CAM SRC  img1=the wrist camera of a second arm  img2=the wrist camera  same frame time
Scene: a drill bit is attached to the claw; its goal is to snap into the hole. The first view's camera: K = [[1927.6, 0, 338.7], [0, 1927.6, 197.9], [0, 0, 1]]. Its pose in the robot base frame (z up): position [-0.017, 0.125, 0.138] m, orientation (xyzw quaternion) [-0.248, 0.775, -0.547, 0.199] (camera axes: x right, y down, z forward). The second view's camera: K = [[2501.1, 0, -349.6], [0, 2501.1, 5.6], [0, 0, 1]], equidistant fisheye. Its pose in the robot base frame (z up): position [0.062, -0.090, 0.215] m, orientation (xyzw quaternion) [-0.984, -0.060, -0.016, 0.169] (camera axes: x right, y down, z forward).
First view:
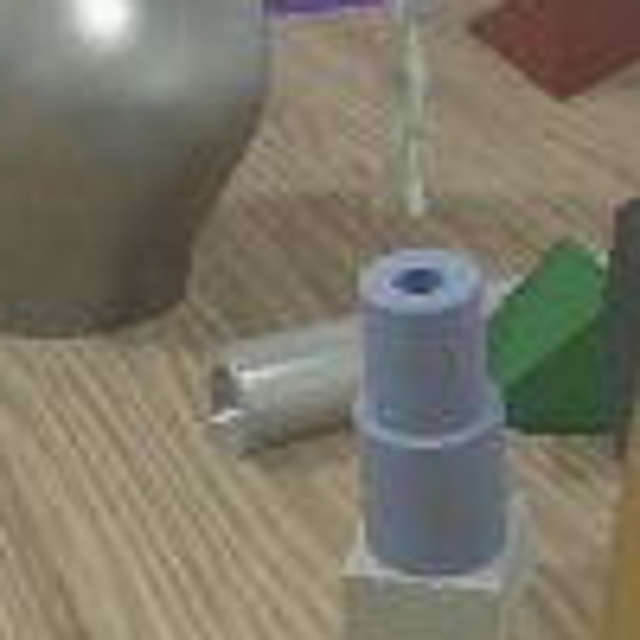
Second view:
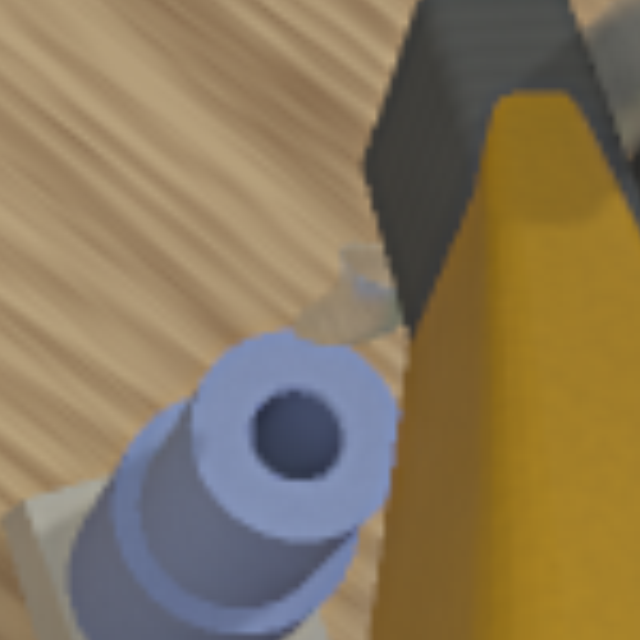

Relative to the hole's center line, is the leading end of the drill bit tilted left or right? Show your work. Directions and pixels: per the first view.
Leading end at (397, 210)
20 mm back along its center line: (398, 48)
If it were straight, that would be at (387, 56)
The difference has a component of 11.5 px right
At about 8.69 px/mm, that's 11.5 / 8.69 = 1.3 mm
Its back end leans asin(1.3 / 20) = 4° that way, so its leading end points left
So: Left
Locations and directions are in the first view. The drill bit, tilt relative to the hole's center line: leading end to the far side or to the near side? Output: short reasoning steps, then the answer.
Leading end at (397, 210)
20 mm back along its center line: (398, 48)
If it were straight, that would be at (387, 56)
The difference has a component of 8.9 px to the far side
At about 3.42 px/mm, that's 8.9 / 3.42 = 2.6 mm
Its back end leans asin(2.6 / 20) = 7° that way, so its leading end points to the near side
So: Near side
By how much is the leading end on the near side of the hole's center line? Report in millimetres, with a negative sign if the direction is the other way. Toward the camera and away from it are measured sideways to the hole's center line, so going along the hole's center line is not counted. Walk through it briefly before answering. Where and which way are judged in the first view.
The first view: leading end at (397, 210), hole at (419, 279)
The second view: leading end at (334, 314), hole at (298, 434)
Let g be the gap along the axis, d the offset away from the first view's camera, and s the offset to the right in the first view
s ≈ -2.1 mm
In the first view it looks 8.3 mm out along the axis: 0.87 g + 0.5 d = 8.3
In the second view it looks -3.0 mm across the axis (right is positive): 0.95 d - 0.31 s = -3.0
Solving: g = 11.7 mm, d = -3.8 mm
So: 3.8
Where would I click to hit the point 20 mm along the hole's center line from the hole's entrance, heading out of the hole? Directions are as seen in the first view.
(410, 133)
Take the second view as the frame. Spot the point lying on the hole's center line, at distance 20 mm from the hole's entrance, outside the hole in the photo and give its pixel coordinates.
(377, 332)
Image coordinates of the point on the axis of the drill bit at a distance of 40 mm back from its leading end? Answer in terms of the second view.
(552, 139)
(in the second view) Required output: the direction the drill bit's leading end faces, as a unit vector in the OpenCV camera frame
[-0.02, 0.33, 0.94]
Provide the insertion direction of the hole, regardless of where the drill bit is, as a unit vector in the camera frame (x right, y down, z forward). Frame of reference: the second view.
[-0.01, 0.47, 0.88]
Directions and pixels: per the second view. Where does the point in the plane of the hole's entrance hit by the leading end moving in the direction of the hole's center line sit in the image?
(290, 375)
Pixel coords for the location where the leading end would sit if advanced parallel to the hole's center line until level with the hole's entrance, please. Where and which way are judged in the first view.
(403, 295)
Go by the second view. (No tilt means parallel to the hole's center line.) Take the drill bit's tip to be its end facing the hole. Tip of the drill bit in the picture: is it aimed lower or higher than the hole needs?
higher
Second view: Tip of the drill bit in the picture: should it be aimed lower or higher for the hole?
lower
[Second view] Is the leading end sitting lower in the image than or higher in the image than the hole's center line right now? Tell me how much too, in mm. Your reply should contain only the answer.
Higher, 4.3 mm
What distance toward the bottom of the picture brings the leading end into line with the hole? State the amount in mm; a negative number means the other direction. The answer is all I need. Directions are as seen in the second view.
4.3
